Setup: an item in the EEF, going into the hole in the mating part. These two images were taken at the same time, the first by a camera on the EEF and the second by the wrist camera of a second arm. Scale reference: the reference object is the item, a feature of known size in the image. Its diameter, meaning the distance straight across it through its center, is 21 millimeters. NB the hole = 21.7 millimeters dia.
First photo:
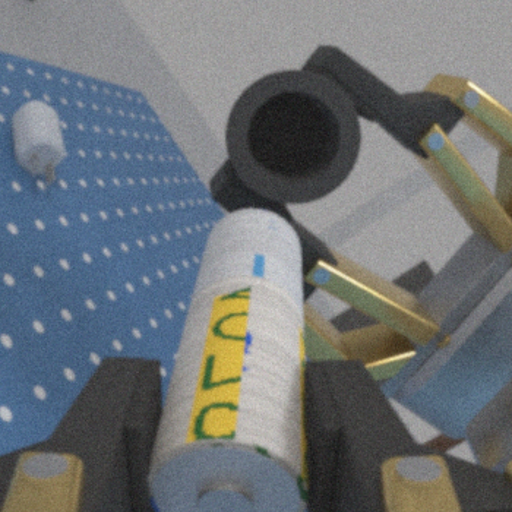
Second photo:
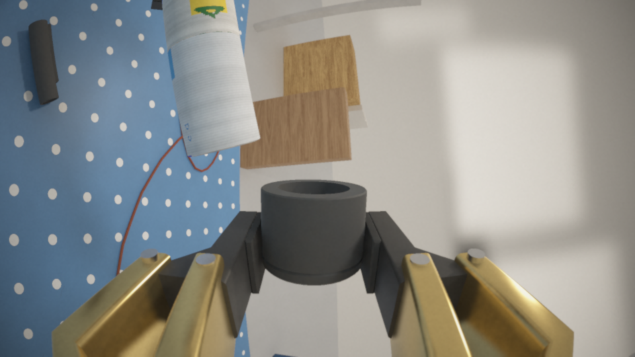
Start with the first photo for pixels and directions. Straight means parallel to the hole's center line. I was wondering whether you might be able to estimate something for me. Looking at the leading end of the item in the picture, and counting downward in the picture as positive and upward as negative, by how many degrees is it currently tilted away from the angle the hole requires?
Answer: -13°
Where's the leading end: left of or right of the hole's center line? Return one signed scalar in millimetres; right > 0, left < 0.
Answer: -9.7
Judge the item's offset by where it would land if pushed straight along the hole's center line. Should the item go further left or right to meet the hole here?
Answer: right
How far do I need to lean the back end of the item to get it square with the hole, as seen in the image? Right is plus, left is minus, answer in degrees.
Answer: 4°
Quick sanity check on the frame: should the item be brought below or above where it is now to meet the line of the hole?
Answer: Above
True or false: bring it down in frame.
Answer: False
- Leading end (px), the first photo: x=253, y=251
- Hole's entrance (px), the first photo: x=294, y=137
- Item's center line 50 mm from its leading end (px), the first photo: x=236, y=399
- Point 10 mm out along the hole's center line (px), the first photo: x=298, y=140
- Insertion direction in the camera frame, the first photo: [-0.02, -0.31, 0.95]
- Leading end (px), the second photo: x=224, y=148
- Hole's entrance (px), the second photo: x=314, y=187
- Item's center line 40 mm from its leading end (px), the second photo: x=199, y=15
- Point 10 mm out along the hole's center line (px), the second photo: x=314, y=153
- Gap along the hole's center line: 11.8 mm
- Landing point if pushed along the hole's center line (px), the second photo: x=224, y=189
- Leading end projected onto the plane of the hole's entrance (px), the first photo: x=252, y=239
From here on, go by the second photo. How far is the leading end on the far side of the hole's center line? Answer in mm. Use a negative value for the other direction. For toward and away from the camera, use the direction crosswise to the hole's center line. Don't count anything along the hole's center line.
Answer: -3.8
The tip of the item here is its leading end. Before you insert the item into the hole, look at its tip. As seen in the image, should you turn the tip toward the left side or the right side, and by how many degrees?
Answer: The left side, 13 degrees
